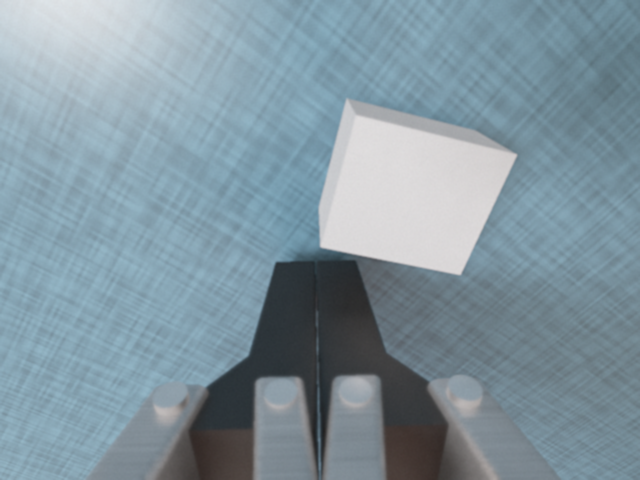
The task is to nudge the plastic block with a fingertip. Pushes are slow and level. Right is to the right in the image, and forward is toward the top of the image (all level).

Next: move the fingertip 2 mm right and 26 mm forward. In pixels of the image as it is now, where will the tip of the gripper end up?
(325, 198)

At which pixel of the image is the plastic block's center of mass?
(402, 185)

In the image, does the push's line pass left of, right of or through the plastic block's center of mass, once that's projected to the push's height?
Left of it

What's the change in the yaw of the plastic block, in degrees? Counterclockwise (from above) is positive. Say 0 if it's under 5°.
-36

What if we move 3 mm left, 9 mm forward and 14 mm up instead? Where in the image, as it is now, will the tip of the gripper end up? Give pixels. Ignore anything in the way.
(304, 302)

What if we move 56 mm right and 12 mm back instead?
(532, 332)
